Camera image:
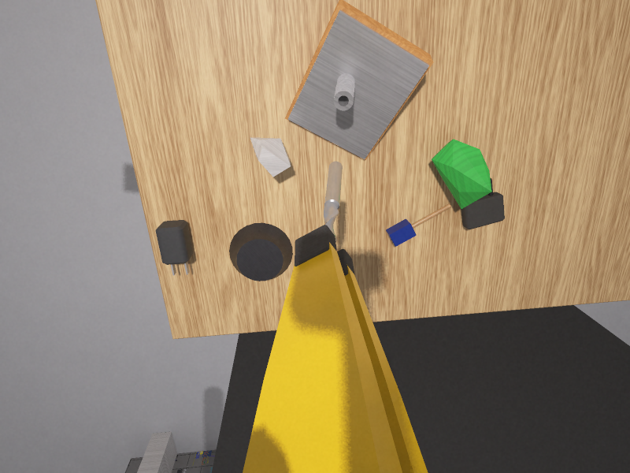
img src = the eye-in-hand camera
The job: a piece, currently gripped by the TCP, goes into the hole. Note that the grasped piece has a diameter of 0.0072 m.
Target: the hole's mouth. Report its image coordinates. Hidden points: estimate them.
[343, 101]
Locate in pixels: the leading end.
[335, 166]
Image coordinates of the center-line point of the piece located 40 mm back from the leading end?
[331, 213]
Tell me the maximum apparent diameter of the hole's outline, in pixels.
11 px
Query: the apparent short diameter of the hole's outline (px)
10 px
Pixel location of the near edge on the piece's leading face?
[336, 161]
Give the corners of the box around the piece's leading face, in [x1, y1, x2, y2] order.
[330, 161, 341, 170]
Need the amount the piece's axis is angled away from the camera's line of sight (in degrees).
33 degrees
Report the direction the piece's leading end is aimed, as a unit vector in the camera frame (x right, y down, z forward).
[0.10, -0.68, 0.72]
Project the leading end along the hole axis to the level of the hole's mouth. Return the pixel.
[344, 102]
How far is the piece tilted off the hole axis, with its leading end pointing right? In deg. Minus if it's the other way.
-1
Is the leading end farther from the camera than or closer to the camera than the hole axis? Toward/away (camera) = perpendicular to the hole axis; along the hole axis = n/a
farther
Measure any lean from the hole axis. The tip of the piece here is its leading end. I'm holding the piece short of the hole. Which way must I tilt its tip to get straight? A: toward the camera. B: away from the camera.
B
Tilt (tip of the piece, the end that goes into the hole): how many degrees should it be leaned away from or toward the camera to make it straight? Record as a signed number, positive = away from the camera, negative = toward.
2°
